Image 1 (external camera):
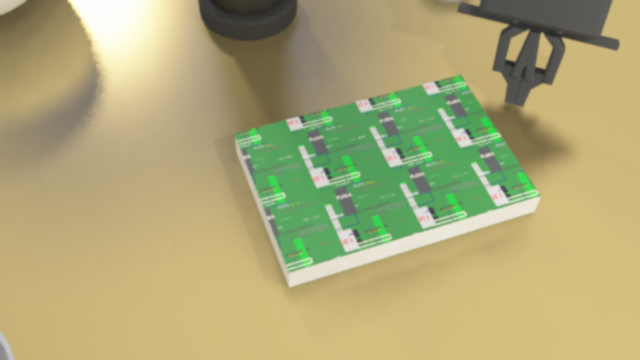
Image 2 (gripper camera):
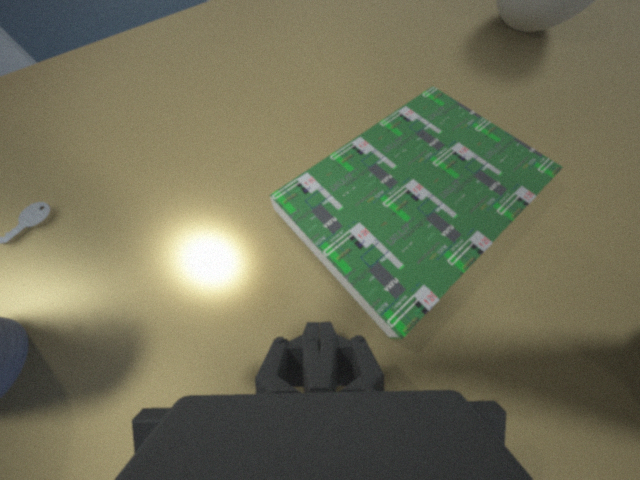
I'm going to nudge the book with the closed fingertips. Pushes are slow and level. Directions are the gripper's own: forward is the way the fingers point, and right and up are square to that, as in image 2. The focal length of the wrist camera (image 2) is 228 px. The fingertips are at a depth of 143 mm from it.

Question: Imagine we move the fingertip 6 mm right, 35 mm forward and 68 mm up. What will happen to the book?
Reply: It slides, and turns clockwise by about 15° (seen from above).

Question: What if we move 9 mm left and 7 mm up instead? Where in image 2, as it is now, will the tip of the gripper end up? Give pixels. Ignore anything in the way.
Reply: (304, 326)

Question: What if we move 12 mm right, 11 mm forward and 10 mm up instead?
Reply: (336, 314)

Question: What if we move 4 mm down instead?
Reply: (319, 344)
